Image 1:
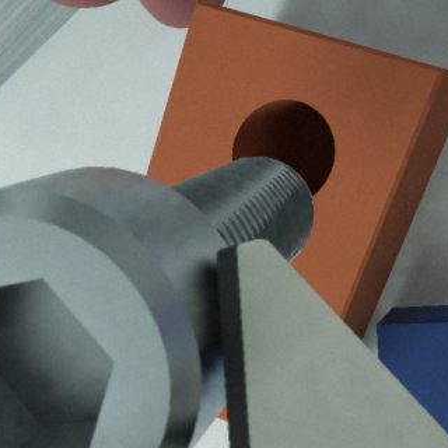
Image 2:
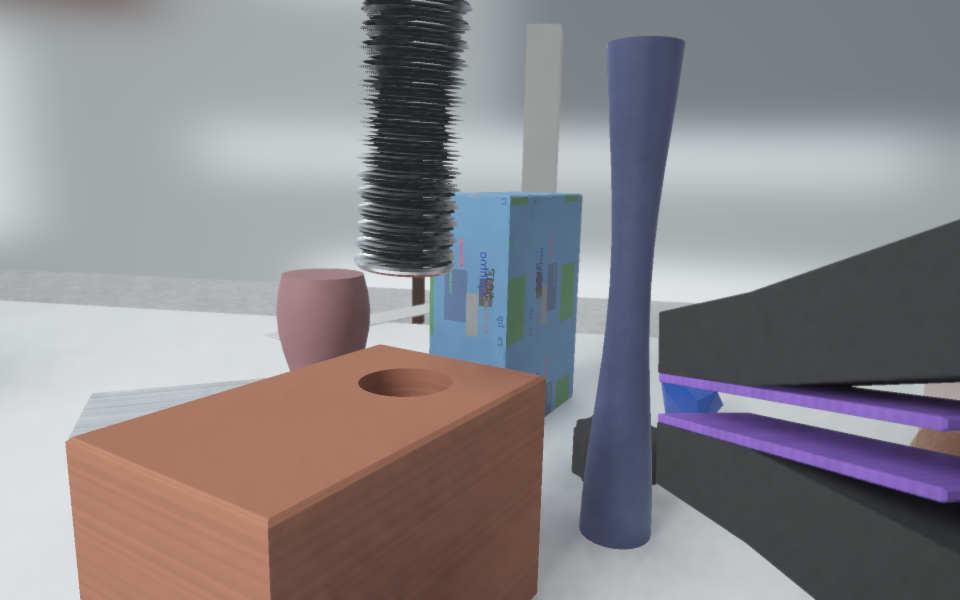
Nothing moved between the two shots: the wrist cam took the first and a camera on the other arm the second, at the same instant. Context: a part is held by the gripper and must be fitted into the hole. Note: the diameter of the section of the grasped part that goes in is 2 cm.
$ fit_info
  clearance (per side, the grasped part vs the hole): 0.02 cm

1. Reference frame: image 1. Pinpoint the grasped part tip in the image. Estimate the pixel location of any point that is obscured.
[257, 214]

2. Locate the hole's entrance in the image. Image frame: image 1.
[282, 154]

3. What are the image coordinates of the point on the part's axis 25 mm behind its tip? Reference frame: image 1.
[220, 239]

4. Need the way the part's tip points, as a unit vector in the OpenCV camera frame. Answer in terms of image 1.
[0.39, -0.33, 0.86]

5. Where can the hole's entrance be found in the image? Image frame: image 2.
[405, 381]

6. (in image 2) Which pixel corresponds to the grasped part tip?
[404, 266]

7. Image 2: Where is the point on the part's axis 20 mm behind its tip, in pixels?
[409, 162]

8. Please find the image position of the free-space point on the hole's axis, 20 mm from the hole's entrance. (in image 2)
[406, 290]

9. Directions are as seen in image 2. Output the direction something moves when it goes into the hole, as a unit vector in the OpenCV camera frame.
[-0.02, 0.98, 0.18]

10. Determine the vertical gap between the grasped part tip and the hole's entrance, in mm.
26.2 mm

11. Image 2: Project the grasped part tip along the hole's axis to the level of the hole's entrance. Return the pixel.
[404, 395]

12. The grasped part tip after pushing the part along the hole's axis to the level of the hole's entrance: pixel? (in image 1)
[296, 201]

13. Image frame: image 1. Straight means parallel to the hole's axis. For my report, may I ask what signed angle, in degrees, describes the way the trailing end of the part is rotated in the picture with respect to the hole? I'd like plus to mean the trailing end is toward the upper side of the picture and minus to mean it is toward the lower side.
-3°

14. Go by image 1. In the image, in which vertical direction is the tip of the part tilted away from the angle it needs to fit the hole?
Up

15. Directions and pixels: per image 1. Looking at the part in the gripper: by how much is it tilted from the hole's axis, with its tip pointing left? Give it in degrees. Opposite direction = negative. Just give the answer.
4

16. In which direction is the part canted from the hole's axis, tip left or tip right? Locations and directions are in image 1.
Left

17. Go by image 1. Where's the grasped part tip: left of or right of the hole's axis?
Right

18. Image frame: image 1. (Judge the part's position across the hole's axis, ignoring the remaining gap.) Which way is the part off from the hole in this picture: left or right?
right

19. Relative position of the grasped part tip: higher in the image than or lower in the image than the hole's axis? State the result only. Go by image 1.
Lower
